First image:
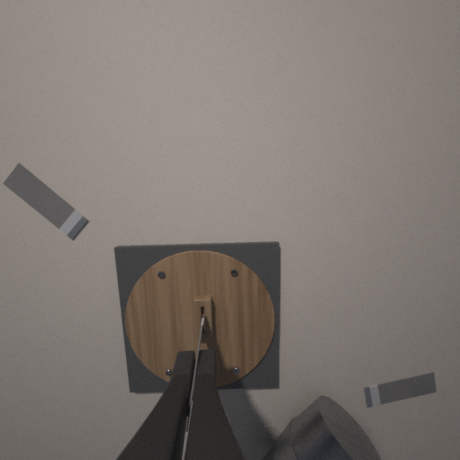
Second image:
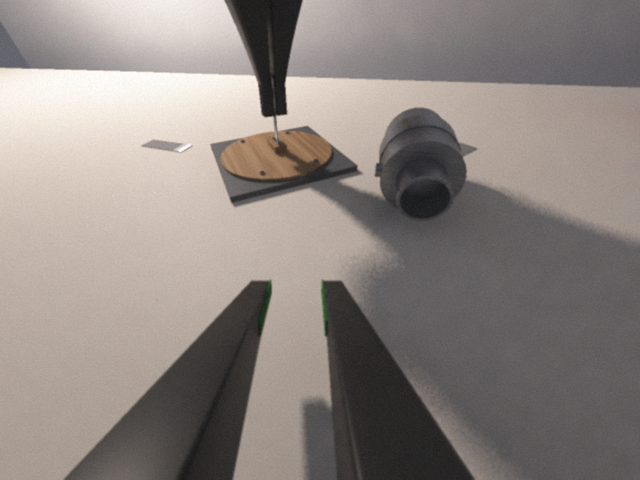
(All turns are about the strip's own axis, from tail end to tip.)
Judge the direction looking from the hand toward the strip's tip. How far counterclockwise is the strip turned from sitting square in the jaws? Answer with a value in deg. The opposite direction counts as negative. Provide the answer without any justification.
-10
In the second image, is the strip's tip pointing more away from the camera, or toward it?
away
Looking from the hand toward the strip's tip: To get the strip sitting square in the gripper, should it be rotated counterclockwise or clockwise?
counterclockwise
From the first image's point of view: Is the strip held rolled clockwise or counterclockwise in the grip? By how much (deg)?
clockwise, 10°
